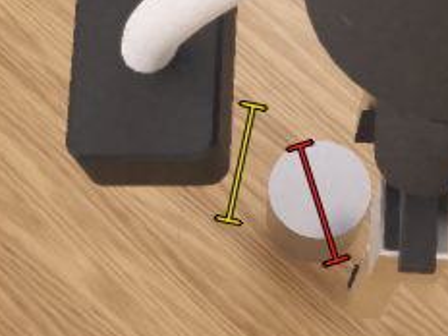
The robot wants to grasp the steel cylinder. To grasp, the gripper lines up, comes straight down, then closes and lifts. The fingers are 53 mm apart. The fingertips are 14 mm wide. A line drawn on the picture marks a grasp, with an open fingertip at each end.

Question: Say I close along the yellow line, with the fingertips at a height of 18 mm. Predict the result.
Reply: The fingers miss it, and close on air.
